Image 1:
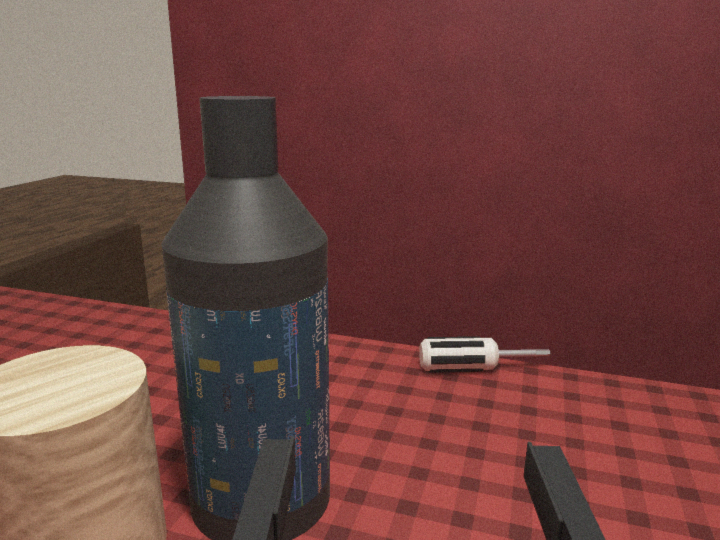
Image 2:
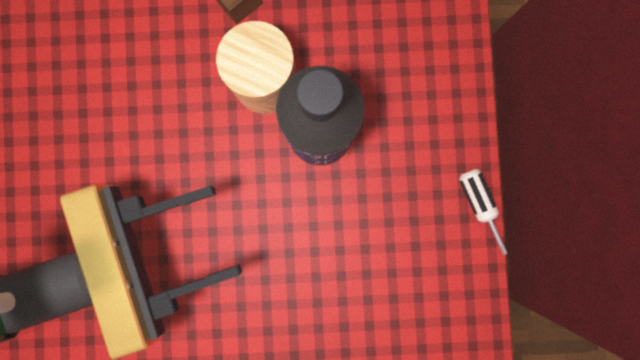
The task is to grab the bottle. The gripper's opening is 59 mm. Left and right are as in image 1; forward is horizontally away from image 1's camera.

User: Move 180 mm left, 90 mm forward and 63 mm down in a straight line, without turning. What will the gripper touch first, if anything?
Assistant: The cylinder
